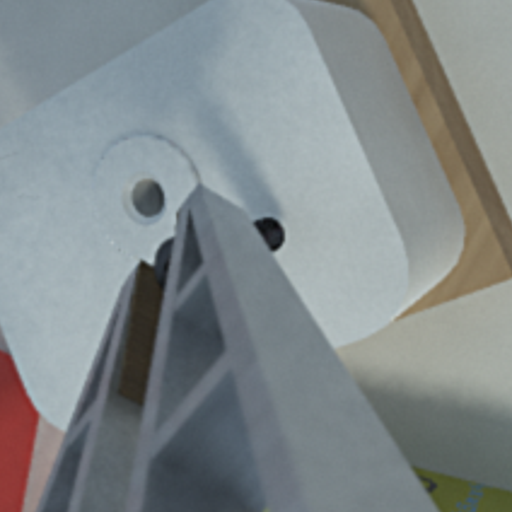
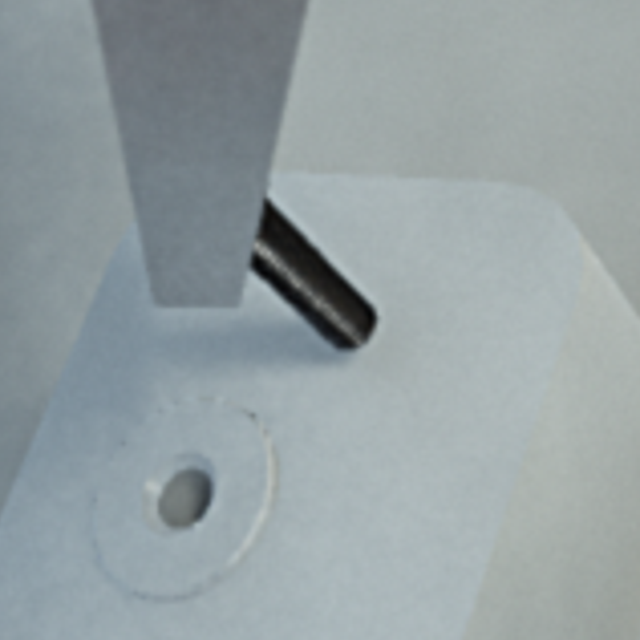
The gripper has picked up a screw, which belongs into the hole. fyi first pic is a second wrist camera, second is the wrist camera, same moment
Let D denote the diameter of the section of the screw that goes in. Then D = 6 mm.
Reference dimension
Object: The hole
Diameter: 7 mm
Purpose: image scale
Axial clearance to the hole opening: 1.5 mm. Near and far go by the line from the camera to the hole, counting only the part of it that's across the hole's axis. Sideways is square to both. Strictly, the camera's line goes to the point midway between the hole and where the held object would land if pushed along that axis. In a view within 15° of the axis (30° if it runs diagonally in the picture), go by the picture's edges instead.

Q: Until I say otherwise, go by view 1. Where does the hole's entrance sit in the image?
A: (144, 198)

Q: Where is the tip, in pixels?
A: (269, 234)

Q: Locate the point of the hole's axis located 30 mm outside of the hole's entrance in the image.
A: (35, 222)

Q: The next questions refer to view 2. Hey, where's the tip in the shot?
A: (353, 326)

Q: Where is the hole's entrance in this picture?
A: (178, 493)

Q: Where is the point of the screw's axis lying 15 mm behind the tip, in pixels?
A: (280, 255)

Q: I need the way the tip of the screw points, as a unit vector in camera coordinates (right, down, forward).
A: [0.51, 0.40, 0.76]

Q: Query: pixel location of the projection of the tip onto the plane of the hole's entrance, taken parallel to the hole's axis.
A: (360, 333)

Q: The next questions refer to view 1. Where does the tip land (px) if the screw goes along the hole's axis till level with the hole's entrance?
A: (273, 233)

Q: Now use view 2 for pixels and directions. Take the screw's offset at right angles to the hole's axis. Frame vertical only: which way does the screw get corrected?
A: Toward the bottom

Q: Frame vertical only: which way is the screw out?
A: Toward the top

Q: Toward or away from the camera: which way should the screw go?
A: Away from the camera

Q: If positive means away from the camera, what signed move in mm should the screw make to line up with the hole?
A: +5.5 mm

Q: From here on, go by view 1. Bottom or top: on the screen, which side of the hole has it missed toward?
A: bottom

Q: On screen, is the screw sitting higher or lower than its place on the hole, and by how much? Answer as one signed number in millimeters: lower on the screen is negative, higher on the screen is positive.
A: -11.6 mm
